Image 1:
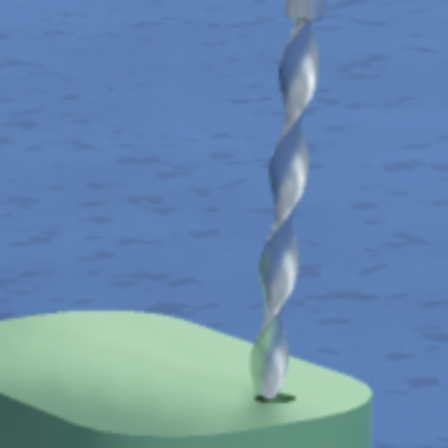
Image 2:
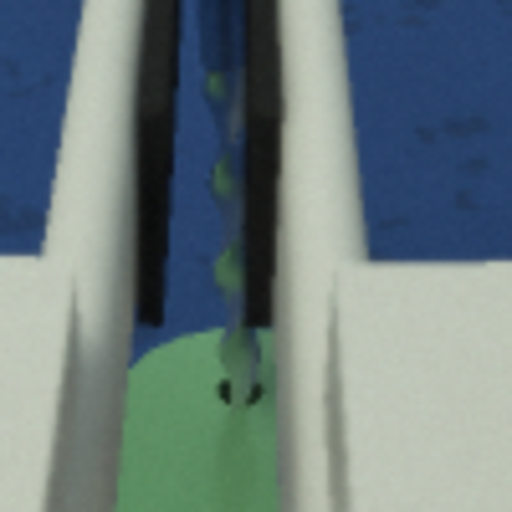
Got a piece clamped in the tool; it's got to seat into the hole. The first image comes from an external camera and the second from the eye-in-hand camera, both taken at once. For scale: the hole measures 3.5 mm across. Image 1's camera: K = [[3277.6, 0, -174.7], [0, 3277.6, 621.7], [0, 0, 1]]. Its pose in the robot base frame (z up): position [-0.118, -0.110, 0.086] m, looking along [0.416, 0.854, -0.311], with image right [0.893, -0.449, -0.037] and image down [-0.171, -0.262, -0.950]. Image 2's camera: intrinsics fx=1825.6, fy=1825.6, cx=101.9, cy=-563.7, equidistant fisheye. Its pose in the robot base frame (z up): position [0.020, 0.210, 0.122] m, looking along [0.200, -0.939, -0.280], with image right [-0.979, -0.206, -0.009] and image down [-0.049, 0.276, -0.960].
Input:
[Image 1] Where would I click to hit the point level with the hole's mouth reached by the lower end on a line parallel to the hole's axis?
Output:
(265, 396)
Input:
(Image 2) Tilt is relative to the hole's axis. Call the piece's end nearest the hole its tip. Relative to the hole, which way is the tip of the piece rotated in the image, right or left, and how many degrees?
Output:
Right, 4 degrees
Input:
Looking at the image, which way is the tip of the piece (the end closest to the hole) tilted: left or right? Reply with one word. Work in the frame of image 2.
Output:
right
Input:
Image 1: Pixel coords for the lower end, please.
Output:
(265, 393)
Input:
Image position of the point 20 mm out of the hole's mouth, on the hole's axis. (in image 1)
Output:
(276, 159)
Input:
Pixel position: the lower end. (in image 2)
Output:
(240, 399)
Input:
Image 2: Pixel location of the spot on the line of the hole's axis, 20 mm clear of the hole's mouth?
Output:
(249, 197)
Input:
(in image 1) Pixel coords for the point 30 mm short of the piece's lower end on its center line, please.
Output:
(302, 32)
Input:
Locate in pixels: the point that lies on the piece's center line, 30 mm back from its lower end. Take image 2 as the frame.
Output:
(224, 75)
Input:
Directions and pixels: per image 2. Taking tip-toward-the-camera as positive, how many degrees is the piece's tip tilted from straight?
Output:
4 degrees
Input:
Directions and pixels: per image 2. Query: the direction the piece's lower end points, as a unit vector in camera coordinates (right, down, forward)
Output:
[0.07, 0.97, 0.21]
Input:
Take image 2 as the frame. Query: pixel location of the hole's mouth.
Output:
(240, 391)
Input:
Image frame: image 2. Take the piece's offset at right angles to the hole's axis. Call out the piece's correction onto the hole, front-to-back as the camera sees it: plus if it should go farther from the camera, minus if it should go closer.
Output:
+1.1 mm
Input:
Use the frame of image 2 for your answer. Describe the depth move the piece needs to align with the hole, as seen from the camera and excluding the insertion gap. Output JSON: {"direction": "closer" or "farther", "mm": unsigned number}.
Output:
{"direction": "farther", "mm": 1.1}
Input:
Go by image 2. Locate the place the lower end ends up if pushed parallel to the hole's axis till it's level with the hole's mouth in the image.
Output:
(240, 401)
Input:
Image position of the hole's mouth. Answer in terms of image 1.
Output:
(275, 398)
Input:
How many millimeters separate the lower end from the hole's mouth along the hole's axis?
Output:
0.2 mm
